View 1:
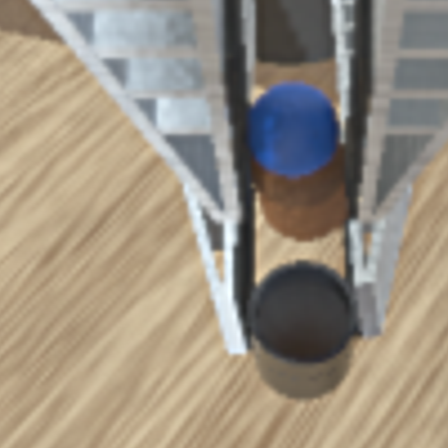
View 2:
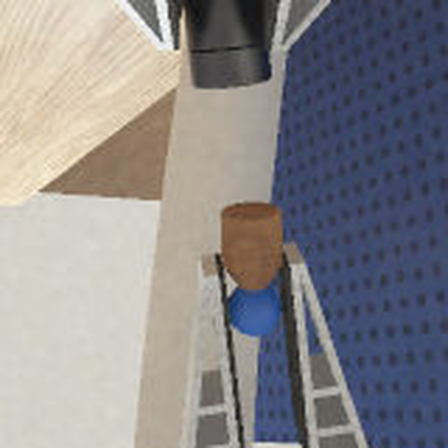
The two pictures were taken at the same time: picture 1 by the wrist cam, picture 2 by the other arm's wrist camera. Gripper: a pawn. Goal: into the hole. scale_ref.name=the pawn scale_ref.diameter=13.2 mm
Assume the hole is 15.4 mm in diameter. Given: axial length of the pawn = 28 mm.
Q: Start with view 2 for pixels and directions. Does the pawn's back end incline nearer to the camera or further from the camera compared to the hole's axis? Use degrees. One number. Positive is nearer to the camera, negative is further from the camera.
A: 1
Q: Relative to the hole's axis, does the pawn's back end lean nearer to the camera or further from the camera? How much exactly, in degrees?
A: Nearer, 1 degree
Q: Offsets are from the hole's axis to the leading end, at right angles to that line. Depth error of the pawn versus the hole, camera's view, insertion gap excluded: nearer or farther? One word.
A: nearer
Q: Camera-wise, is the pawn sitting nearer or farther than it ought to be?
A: nearer
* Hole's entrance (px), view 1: (303, 311)
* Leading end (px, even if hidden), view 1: (306, 199)
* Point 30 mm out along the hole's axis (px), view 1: (304, 244)
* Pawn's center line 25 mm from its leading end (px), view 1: (291, 119)
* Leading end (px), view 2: (250, 209)
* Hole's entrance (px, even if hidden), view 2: (232, 82)
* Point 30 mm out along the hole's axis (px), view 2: (246, 212)
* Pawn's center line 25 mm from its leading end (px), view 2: (254, 319)
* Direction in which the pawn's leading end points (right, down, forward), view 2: [-0.03, -0.99, -0.13]
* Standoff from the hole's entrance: 27.1 mm
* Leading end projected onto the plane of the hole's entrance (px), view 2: (237, 86)
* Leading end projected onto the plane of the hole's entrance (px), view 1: (305, 264)
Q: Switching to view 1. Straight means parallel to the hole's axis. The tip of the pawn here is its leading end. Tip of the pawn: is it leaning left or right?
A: Right.
